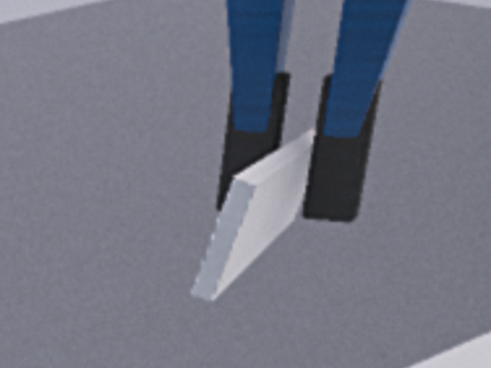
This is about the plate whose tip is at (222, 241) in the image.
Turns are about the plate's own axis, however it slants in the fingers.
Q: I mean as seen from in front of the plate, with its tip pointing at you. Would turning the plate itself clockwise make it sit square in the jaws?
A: no
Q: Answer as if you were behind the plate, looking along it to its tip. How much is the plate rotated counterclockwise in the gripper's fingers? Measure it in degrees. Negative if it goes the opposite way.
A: +13.1
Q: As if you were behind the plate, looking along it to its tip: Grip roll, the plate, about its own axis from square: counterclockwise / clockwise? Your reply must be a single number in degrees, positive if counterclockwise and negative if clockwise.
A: +13.1
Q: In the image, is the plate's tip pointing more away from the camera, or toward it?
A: toward
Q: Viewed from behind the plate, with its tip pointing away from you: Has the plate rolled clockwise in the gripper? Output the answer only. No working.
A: no
